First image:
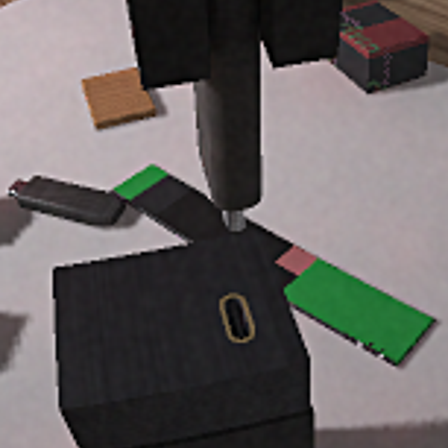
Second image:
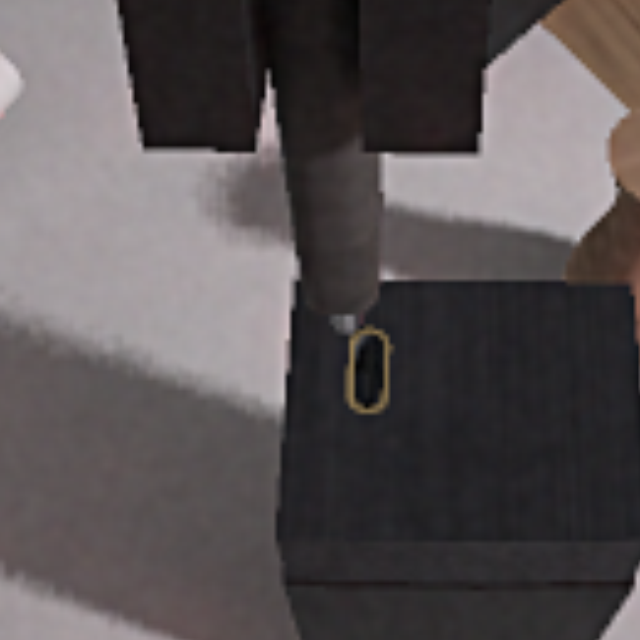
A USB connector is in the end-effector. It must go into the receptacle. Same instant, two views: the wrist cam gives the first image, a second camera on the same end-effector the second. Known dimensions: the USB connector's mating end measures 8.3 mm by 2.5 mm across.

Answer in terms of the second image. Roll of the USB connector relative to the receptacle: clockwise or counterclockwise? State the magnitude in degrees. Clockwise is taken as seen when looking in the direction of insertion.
0.0°

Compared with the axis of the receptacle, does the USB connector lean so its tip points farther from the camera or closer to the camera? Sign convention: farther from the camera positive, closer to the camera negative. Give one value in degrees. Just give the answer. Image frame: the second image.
-4.7

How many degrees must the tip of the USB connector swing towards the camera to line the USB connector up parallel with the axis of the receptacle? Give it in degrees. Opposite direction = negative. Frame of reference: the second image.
-4.7

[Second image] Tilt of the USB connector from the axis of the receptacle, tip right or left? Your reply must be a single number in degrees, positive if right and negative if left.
1.0

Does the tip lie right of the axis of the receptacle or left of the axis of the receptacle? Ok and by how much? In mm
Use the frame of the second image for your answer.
2 mm left

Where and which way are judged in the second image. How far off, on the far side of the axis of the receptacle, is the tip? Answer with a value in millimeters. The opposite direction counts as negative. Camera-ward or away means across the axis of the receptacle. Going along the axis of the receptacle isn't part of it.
-3

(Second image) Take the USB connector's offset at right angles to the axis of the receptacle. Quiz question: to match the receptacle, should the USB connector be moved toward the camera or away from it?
Away from it
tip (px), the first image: (230, 211)
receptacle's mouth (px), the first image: (236, 317)
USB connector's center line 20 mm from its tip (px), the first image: (225, 97)
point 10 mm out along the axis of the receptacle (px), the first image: (231, 275)
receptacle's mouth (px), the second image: (368, 370)
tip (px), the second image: (348, 296)
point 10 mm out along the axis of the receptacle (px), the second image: (366, 323)
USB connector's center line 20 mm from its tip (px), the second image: (334, 143)
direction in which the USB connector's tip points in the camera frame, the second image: [0.03, 0.68, 0.74]
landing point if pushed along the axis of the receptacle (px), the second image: (355, 393)
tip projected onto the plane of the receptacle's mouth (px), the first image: (240, 303)

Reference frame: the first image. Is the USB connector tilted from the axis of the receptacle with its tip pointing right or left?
left

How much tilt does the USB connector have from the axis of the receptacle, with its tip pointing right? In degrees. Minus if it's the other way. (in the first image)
-2.0
